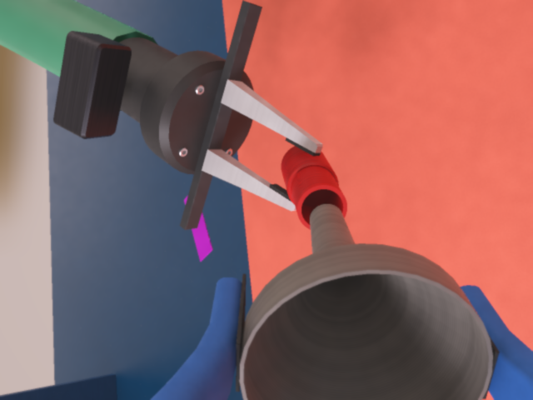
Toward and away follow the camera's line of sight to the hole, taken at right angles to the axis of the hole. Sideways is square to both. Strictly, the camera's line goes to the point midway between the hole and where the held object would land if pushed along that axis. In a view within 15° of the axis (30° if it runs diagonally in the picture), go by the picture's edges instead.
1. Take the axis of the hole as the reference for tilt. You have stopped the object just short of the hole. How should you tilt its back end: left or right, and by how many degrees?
Right, 4°

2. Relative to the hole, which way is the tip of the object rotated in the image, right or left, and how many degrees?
Right, 4 degrees

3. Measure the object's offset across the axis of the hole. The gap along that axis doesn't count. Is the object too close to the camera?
Yes.
